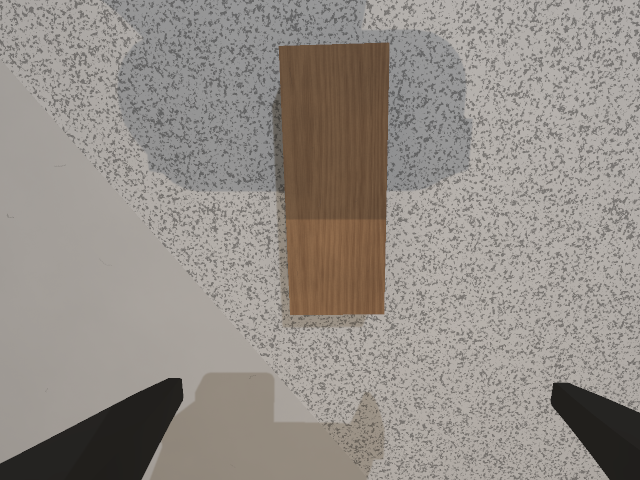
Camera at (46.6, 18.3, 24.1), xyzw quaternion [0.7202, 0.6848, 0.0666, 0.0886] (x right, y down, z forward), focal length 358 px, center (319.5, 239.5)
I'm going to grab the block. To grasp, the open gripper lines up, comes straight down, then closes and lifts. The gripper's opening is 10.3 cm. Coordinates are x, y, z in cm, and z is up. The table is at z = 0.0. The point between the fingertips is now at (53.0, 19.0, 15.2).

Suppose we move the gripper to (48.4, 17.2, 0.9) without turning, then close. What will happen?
It's held firmly, and lifts cleanly.

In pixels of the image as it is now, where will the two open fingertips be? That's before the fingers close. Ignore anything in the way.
(234, 188) and (394, 188)

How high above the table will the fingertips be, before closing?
0.9 cm

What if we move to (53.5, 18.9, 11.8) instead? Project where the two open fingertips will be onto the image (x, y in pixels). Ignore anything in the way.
(218, 346) and (494, 348)
